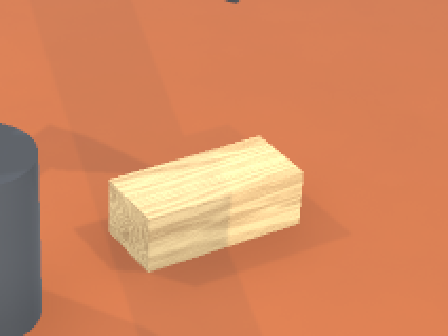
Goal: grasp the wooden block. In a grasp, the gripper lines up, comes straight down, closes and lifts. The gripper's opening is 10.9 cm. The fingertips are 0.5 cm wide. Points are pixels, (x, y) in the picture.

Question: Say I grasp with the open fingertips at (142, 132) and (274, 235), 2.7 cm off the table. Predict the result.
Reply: It's held firmly, and lifts cleanly.
